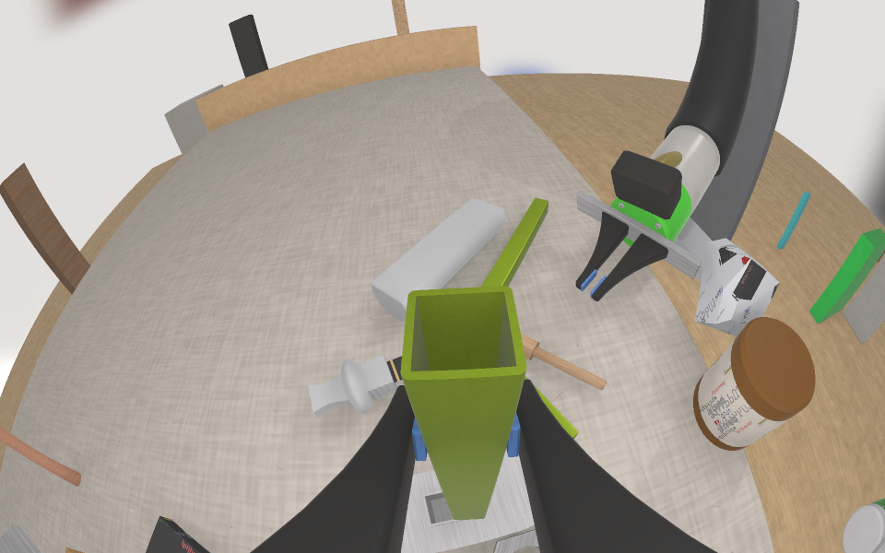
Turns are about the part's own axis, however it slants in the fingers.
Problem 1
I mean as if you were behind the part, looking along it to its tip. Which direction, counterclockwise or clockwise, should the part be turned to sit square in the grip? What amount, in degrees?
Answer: 0°
